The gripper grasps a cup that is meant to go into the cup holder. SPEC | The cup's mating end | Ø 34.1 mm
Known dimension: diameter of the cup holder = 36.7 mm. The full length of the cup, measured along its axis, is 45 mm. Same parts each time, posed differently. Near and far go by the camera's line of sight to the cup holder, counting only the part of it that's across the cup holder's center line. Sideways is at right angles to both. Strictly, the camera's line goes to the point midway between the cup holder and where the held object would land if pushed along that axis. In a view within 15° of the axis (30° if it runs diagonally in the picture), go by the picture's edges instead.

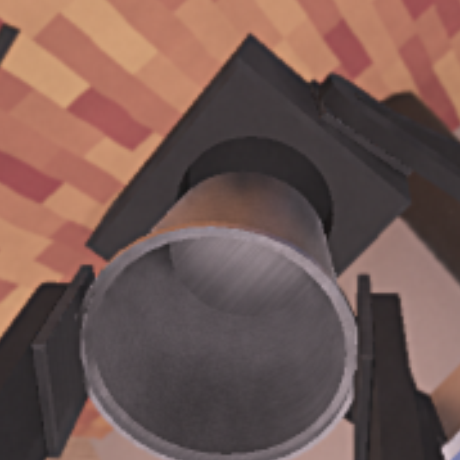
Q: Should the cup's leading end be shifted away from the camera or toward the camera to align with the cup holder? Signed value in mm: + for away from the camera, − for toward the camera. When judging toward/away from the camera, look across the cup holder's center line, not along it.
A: 0
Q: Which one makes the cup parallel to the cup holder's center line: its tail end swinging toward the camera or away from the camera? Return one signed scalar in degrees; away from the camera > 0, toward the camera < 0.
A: 0
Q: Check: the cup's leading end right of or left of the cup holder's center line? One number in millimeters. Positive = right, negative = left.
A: 0
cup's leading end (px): (246, 247)
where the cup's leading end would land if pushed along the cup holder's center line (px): (254, 212)
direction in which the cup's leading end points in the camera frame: [0.01, -0.44, 0.90]

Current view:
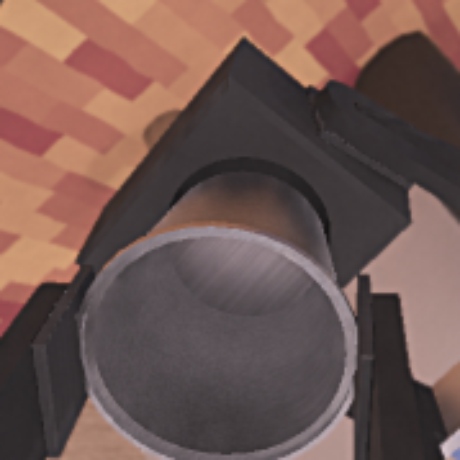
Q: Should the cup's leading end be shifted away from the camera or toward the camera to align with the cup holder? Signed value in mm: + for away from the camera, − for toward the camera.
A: 2
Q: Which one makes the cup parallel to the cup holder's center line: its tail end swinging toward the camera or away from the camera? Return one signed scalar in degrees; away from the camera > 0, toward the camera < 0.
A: 6
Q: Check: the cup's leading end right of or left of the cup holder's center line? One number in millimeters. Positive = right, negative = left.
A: 0
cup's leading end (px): (246, 247)
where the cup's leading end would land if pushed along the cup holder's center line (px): (251, 223)
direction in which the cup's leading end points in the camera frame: [0.01, -0.44, 0.90]

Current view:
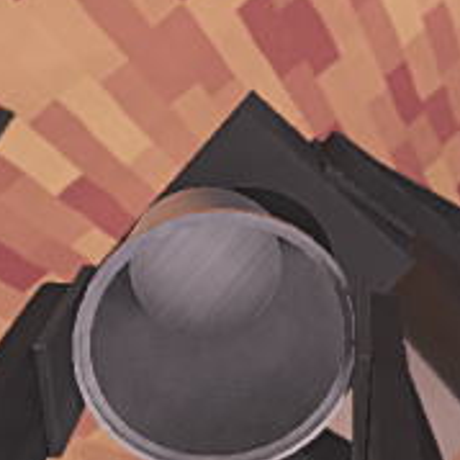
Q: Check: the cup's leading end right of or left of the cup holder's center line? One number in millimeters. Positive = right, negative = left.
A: -9
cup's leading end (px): (206, 264)
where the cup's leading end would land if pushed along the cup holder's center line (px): (210, 257)
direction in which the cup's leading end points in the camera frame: [-0.19, -0.33, 0.93]
